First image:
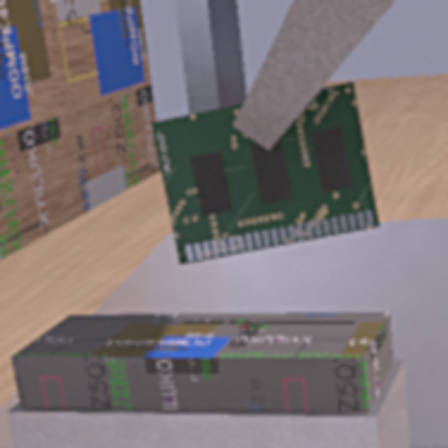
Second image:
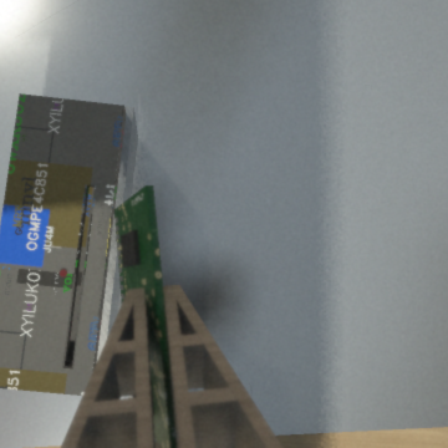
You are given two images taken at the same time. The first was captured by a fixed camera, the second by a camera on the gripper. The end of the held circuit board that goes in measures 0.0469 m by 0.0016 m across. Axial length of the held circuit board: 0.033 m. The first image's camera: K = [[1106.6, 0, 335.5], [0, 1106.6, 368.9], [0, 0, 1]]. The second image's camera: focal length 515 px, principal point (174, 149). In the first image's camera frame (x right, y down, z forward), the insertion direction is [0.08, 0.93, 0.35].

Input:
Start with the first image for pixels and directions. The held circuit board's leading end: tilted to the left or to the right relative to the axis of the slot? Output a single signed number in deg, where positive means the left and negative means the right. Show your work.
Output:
Leading end at (279, 246)
20 mm back along its center line: (262, 159)
If it were straight, that would be at (270, 158)
The difference has a component of 7.7 px to the left
At about 4.45 px/mm, that's 7.7 / 4.45 = 1.7 mm
Its tail end leans asin(1.7 / 20) = 5° that way, so its leading end points to the right
=> -5

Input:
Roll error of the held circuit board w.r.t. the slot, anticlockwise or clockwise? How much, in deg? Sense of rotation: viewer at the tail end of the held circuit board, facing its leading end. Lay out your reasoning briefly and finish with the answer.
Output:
Across its leading end, its midline runs from (182, 264) to (378, 227)
Matched to the slot, that would run from (187, 264) to (376, 227)
So it's rolled about 11° anticlockwise
=> anticlockwise, 11°

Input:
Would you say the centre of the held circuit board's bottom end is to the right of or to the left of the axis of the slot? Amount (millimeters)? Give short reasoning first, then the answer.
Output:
Leading end at (279, 246), slot at (250, 322)
Gap along the axis ≈ 13.8 mm
Pushed straight in, it lands at (285, 303)
Its miss has a component of 36.8 px to the right
Scale that way ≈ 4.39 px/mm
Offset = 36.8 / 4.39 = 8.4 mm
=> right, 8.4 mm

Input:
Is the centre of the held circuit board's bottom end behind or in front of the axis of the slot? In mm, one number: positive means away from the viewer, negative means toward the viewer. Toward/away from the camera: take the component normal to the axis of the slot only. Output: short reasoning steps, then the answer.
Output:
Leading end at (279, 246), slot at (250, 322)
Gap along the axis ≈ 13.8 mm
Pushed straight in, it lands at (285, 303)
Its miss has a component of 14.5 px away from the viewer
Scale that way ≈ 1.29 px/mm
Offset = 14.5 / 1.29 = 11.2 mm
=> 11.2

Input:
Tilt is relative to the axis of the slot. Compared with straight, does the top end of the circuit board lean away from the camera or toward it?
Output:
away
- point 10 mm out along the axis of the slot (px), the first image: (245, 278)
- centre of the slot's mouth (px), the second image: (79, 274)
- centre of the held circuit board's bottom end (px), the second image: (124, 306)
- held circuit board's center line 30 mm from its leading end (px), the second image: (157, 311)
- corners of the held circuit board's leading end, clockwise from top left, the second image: (114, 211), (120, 210), (136, 409), (129, 411)
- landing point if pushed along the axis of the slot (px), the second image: (127, 296)

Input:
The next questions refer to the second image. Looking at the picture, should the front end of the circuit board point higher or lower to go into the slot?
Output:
higher
